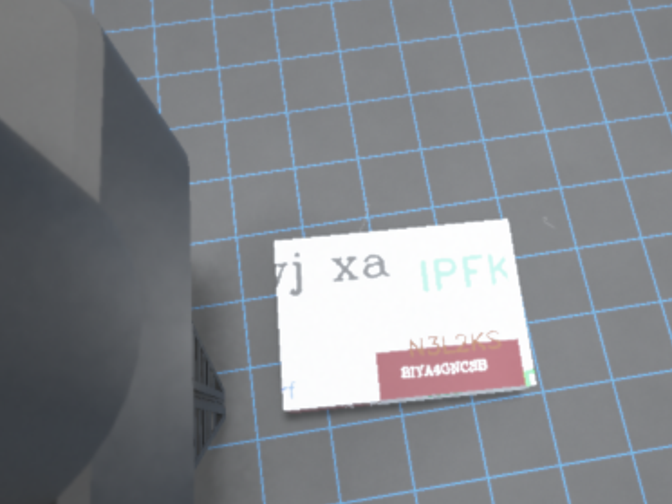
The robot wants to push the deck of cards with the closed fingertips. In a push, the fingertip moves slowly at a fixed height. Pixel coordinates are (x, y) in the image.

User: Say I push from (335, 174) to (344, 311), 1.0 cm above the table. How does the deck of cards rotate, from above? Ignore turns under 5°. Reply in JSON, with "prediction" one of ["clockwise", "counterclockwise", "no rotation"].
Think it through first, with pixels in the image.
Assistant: In the image, it goes mostly down.
The center of mass is at (400, 316).
The push's line passes left of the center of mass.
Pushing down, left of the center of mass, turns it counterclockwise.
Answer: {"prediction": "counterclockwise"}
